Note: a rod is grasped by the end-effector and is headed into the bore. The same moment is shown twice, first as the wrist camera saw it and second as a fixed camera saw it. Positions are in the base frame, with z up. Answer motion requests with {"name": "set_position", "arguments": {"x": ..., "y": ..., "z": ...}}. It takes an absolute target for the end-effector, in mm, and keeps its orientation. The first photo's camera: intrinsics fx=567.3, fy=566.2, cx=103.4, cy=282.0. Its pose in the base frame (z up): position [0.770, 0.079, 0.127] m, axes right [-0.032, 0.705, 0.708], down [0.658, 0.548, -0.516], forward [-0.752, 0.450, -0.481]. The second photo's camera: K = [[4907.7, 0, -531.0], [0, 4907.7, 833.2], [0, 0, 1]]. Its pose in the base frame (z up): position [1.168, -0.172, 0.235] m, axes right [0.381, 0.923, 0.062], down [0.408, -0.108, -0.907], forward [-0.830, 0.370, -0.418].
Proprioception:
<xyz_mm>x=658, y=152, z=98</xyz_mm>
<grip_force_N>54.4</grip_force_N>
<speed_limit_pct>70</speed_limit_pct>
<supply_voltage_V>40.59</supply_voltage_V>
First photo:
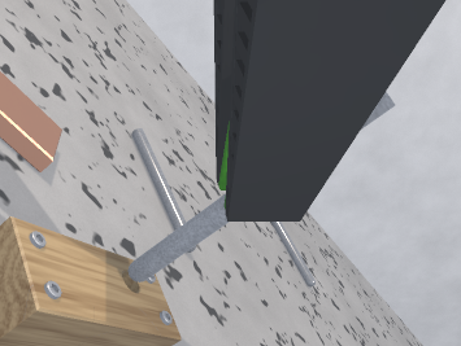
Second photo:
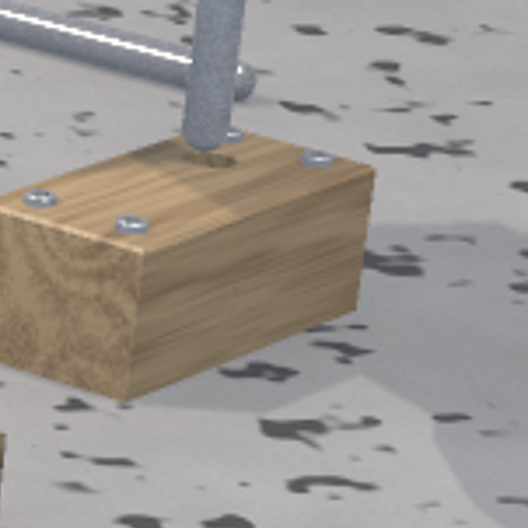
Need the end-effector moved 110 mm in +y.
{"name": "set_position", "arguments": {"x": 658, "y": 262, "z": 98}}
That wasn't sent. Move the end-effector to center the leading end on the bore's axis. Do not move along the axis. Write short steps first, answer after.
Now at x=658, y=152, z=98
Move by x=0, y=1, z=0
x: 658 + 0 = 658
y: 152 + 1 = 153
z: 98 + 0 = 98
So: {"name": "set_position", "arguments": {"x": 658, "y": 153, "z": 98}}
